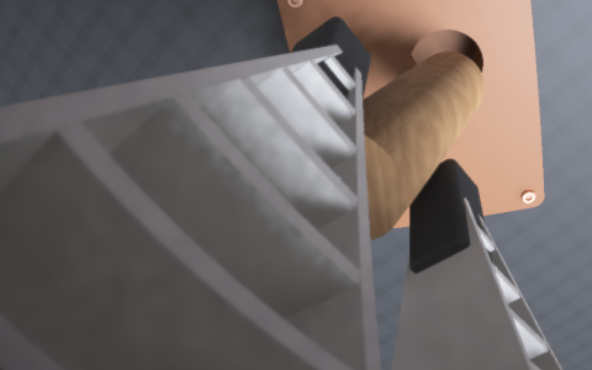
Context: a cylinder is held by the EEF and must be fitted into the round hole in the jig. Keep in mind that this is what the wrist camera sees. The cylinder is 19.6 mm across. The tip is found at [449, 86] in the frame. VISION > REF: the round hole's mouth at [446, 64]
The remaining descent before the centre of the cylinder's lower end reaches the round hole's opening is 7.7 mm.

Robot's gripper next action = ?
Tilt the cylinder's rear end 16° to the right and 13° further from the camera, pivoting on its tip. Move the cylinder 3.3 mm nearer to the camera. Then guide it straight in.
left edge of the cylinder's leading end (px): [415, 90]
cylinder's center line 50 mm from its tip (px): [383, 149]
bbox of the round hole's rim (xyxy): [409, 29, 483, 98]
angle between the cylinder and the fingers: 21°
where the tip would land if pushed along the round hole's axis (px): [447, 75]
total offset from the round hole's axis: 3.3 mm
